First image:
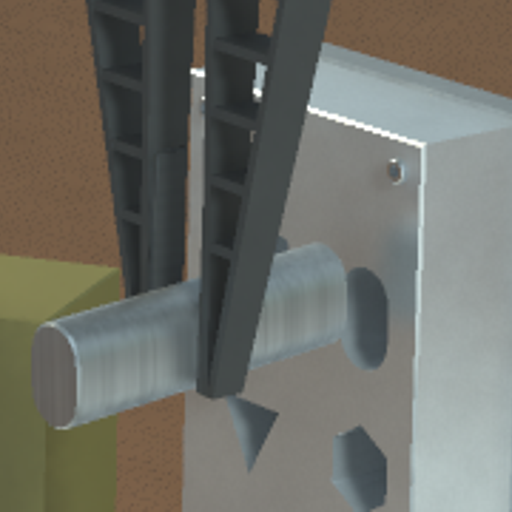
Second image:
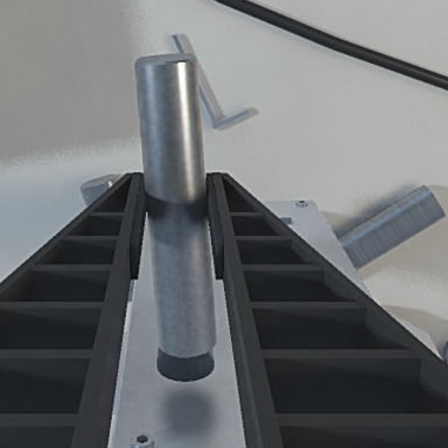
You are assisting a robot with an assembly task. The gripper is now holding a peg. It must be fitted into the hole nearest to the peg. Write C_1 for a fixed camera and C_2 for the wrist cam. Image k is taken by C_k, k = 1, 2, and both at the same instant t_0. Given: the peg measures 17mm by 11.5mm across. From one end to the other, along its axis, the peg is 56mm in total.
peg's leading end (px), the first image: (324, 292)
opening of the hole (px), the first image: (364, 318)
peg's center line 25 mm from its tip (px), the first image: (208, 328)
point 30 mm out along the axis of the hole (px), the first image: (220, 354)
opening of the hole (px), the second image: (185, 357)
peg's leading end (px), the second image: (187, 336)
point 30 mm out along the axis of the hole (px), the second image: (182, 223)
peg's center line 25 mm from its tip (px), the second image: (178, 217)
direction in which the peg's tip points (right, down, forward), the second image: [0.08, 0.98, 0.18]
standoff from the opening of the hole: 8.3 mm
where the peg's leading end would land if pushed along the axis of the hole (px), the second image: (188, 373)
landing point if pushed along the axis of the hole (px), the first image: (363, 283)
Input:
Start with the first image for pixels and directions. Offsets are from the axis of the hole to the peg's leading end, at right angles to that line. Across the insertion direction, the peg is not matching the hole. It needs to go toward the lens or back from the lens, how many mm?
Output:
Back from the lens, 1.8 mm.
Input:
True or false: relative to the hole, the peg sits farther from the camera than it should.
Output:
False
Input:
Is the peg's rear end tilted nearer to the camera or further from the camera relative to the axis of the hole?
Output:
nearer
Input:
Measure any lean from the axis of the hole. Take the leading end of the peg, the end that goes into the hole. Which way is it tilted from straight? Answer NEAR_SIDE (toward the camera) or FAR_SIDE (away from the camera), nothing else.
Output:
FAR_SIDE
